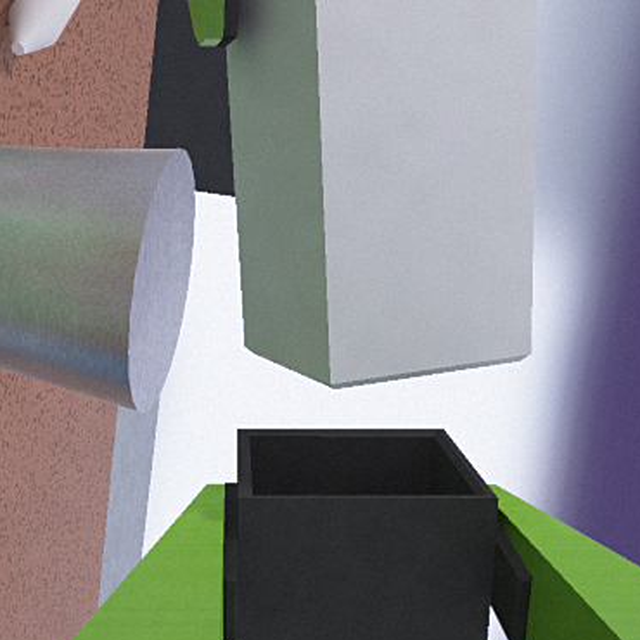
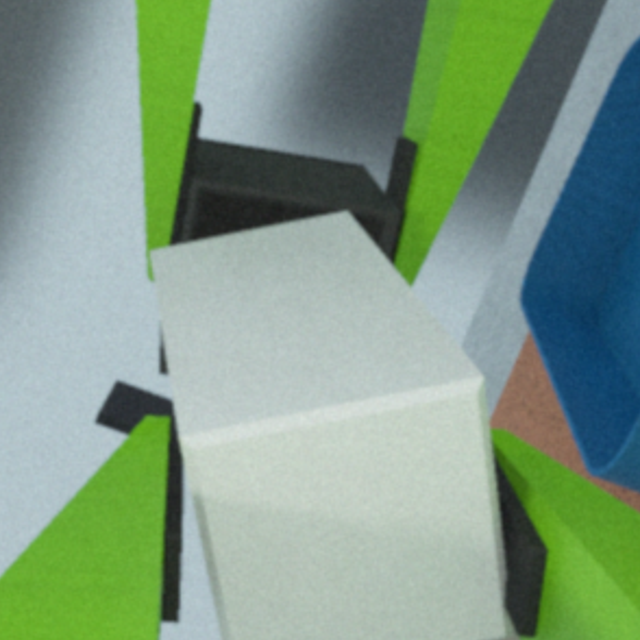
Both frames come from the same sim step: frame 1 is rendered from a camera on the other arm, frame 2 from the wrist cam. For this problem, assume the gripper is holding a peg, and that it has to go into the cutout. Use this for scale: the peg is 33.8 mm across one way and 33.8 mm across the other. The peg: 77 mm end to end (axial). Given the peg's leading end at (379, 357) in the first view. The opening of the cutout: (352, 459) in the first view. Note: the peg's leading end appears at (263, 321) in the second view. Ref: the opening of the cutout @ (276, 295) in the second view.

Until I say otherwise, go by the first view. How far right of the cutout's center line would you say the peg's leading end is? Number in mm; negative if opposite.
3.6

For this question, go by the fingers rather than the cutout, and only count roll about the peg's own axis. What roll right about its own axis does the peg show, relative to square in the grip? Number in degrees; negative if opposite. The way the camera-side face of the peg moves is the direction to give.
12.6

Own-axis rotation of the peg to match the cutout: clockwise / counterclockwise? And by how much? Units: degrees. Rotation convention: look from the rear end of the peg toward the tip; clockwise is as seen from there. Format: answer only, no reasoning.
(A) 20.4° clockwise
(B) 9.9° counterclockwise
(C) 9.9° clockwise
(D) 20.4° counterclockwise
A

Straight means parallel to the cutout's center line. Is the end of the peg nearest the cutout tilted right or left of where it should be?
right

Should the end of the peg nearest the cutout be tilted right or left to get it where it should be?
left
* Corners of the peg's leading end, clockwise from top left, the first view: (253, 354), (413, 332), (519, 361), (334, 389)
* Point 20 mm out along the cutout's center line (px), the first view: (357, 340)
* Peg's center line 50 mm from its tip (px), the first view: (370, 28)
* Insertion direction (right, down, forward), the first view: [0.00, 0.97, 0.25]
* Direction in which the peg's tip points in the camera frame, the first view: [0.06, 0.97, 0.25]
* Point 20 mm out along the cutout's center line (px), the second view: (286, 329)
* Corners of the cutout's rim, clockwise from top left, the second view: (202, 192), (386, 222), (346, 393), (171, 365)
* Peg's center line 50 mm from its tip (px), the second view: (313, 443)
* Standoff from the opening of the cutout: 17.2 mm
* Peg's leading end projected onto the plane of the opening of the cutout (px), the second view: (257, 292)
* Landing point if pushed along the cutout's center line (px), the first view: (374, 458)

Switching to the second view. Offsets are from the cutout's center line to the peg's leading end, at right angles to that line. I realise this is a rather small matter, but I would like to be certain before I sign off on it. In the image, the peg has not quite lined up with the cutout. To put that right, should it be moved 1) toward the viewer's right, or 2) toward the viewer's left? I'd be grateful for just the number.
1

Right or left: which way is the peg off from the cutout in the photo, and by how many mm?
Left, 3.4 mm

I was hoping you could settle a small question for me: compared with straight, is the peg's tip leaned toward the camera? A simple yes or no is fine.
Yes

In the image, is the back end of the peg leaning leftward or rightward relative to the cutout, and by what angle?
Rightward, 3.3°

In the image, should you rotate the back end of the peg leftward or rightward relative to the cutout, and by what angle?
Leftward, 3.3°
